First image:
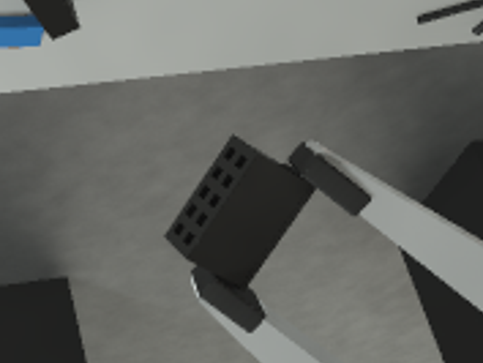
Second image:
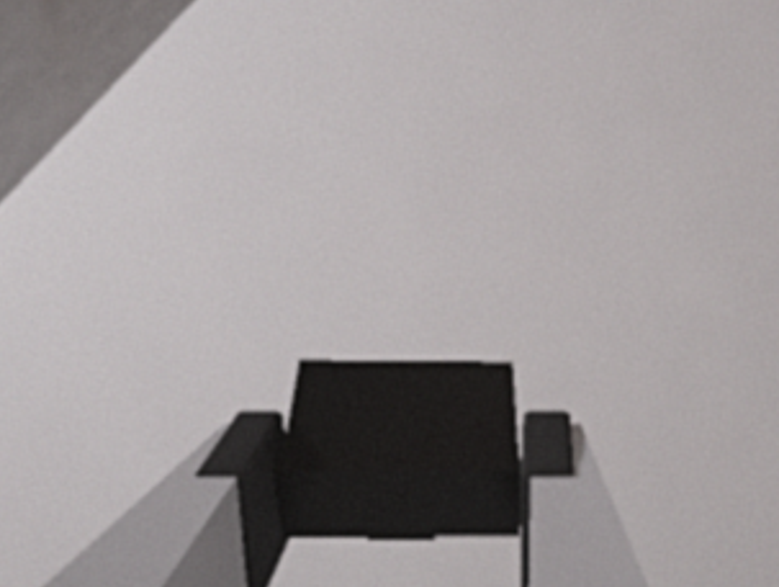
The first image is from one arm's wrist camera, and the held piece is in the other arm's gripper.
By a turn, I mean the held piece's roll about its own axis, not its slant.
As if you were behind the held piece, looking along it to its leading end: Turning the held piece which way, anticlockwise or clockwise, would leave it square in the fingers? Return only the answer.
anticlockwise
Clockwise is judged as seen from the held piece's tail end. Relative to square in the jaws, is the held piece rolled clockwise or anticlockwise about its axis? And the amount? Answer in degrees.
5° clockwise
